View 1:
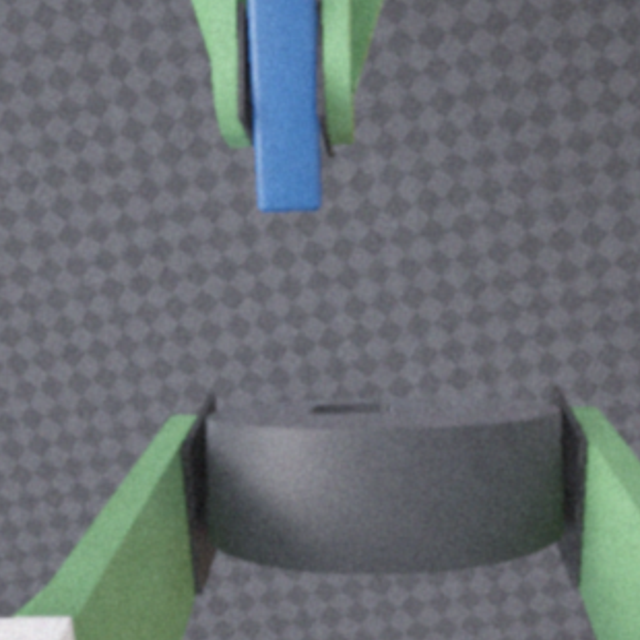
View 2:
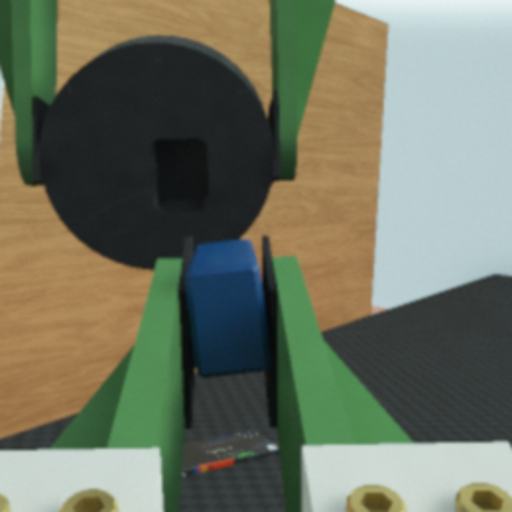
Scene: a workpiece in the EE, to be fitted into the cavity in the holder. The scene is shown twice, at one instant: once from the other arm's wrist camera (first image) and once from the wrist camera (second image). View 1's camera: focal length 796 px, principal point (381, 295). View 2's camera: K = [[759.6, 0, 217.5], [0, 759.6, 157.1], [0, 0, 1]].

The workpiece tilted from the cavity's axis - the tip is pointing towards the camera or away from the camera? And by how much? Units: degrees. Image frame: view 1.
away, 15°

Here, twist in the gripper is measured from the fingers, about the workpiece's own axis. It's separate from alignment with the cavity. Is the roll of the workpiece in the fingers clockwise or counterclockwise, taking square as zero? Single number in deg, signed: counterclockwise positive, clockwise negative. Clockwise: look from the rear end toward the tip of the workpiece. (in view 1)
6

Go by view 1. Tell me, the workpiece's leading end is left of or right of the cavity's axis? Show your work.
Tip at (290, 208), cavity at (351, 408)
Gap along the axis ≈ 31.5 mm
Pushed straight in, it lands at (293, 404)
Its miss has a component of 57.1 px left
Scale that way ≈ 6.56 px/mm
Offset = 57.1 / 6.56 = 8.7 mm
Final answer: left

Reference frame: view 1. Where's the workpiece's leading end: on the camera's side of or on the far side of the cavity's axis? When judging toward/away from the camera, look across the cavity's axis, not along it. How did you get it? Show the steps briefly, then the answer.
View 1: tip at (290, 208), cavity at (351, 408)
View 2: tip at (228, 282), cavity at (180, 175)
Let g be the gap along the axis, d the offset away from view 1's camera, and s the offset to the right in view 1
s ≈ -8.7 mm
In view 1 it looks 32.3 mm out along the axis: 1.0 g + 0.08 d = 32.3
In view 2 it looks 16.4 mm out along the axis: 0.28 g + 0.92 d + 0.28 s = 16.4
Solving: g = 31.4 mm, d = 10.9 mm
Final answer: far side

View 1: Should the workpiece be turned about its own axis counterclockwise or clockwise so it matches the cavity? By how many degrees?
clockwise, 6°
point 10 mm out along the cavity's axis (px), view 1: (349, 340)
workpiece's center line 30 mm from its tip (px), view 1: (283, 13)
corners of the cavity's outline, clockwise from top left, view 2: (150, 139), (207, 137), (209, 211), (154, 212)
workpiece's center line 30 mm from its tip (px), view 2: (227, 316)
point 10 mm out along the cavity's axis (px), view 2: (177, 189)
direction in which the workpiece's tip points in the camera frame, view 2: [0.01, 0.01, 1.00]
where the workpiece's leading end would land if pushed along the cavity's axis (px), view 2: (226, 221)
